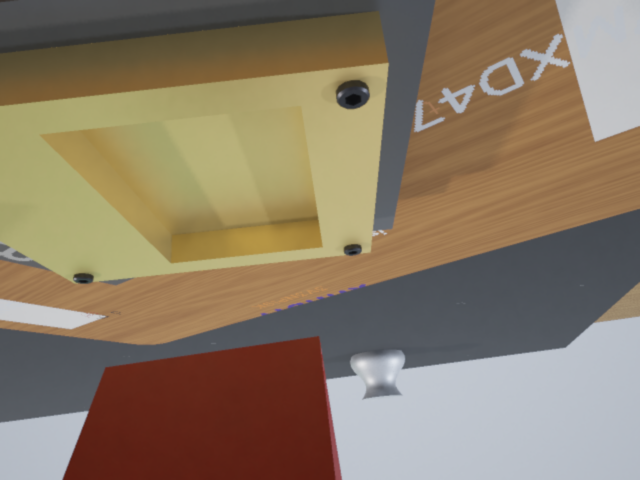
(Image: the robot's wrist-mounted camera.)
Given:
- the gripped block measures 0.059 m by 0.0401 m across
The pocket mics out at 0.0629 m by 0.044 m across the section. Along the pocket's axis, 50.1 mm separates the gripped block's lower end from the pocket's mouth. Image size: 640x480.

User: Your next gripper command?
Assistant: Tilt the gripped block's rear end 5° to the right and 34° away from the viewer, pivoting on its leading end. Move the gripped block 4.8 mm to the left and 17.3 mm toward the viewer. Then guide it straight in.

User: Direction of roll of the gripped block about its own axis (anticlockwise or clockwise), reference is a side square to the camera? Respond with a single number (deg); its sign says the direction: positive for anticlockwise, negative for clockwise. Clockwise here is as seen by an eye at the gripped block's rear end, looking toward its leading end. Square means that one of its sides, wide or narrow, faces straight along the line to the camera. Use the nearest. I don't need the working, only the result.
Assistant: 13
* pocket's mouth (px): (218, 205)
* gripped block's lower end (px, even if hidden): (244, 443)
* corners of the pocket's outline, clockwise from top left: (38, 134), (301, 105), (322, 247), (171, 263)
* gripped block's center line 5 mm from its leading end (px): (243, 464)
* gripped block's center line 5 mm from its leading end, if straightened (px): (245, 468)
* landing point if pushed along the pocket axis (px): (239, 236)
